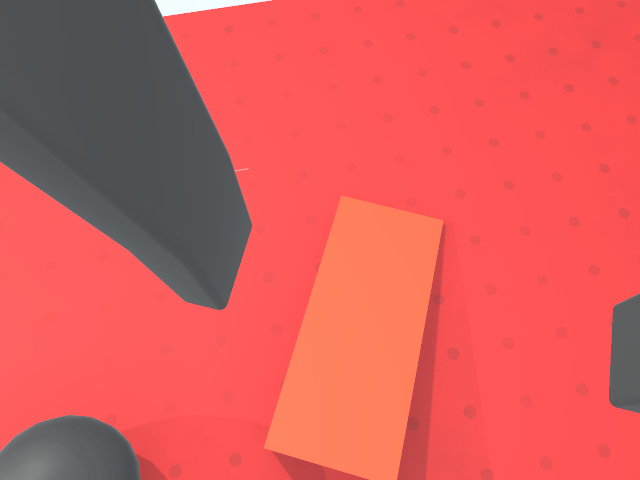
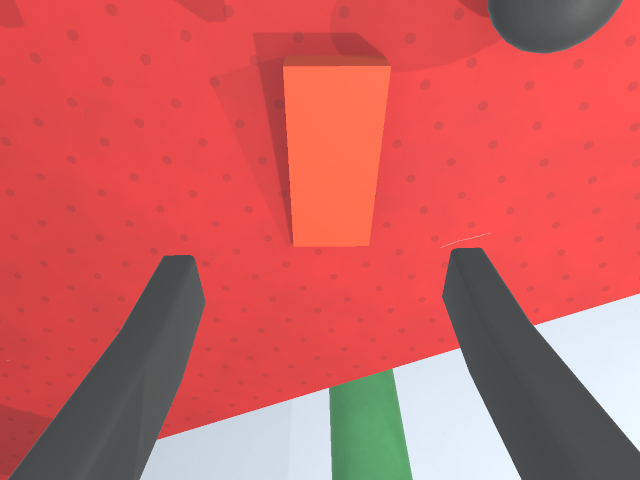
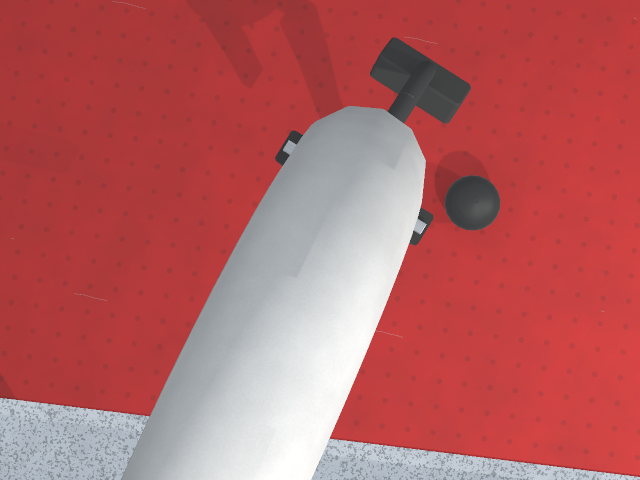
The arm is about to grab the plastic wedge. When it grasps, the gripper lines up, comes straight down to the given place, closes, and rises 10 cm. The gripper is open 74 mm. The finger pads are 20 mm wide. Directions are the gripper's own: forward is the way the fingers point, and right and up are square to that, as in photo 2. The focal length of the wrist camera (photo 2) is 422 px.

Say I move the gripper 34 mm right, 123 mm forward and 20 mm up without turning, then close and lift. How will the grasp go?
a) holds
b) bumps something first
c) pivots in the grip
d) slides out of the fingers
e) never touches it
b

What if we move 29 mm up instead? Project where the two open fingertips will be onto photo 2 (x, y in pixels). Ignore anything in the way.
(179, 196) and (463, 189)

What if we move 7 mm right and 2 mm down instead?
(225, 286) and (468, 280)

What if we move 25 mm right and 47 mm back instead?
(270, 426) and (623, 418)

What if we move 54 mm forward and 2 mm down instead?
(230, 197) and (411, 192)

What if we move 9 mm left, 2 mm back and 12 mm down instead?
(177, 315) and (413, 309)

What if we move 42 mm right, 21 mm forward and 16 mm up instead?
(336, 196) and (568, 190)
